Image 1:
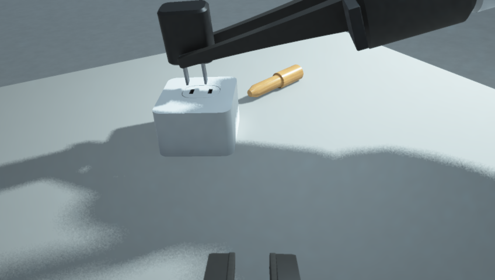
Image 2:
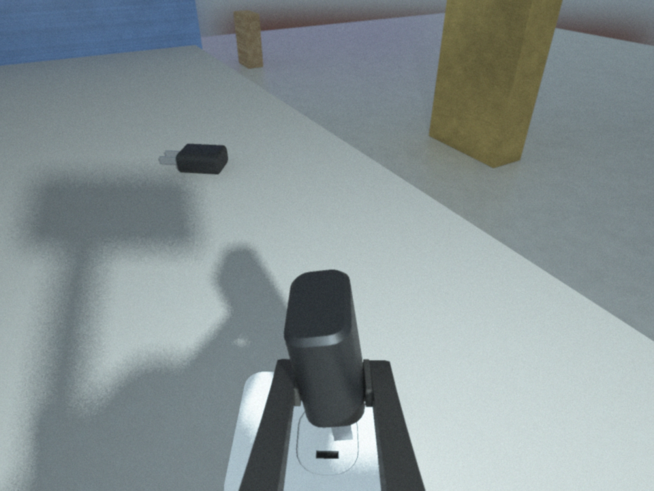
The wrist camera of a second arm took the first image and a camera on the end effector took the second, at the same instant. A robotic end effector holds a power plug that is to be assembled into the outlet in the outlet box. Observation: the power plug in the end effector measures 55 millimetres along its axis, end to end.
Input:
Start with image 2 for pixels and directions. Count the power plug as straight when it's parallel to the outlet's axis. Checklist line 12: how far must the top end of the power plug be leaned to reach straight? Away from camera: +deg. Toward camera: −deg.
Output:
-2°
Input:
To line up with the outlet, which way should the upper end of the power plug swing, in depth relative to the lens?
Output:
Toward the lens
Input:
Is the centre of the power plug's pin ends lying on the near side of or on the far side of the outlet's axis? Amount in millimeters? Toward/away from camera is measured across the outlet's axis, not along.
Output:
far side, 3 mm
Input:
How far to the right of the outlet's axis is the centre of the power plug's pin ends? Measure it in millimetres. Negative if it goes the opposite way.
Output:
5
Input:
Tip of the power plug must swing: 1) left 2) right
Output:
1
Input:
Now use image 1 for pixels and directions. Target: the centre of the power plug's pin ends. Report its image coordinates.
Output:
[197, 82]
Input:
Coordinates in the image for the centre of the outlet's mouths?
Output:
[201, 91]
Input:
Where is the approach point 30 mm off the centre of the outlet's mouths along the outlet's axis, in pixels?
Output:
[196, 49]
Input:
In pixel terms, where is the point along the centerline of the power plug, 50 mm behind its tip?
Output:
[184, 13]
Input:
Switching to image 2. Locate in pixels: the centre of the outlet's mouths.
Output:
[327, 437]
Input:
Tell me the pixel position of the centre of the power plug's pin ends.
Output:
[343, 422]
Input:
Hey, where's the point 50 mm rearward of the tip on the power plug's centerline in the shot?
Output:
[320, 314]
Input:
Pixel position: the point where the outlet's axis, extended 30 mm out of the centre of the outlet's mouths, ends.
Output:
[327, 380]
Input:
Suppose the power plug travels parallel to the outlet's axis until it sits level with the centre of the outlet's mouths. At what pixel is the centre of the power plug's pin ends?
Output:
[343, 429]
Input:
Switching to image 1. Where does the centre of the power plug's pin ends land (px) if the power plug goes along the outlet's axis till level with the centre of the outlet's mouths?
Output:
[197, 88]
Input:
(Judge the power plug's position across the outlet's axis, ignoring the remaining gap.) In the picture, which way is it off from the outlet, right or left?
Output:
left
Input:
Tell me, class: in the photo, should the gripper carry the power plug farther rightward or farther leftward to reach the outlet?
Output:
It should carry it farther rightward.
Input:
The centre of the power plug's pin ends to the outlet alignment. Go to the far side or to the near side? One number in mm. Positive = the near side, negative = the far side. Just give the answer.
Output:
6
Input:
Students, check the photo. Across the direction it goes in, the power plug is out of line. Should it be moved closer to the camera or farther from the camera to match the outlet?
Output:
Closer
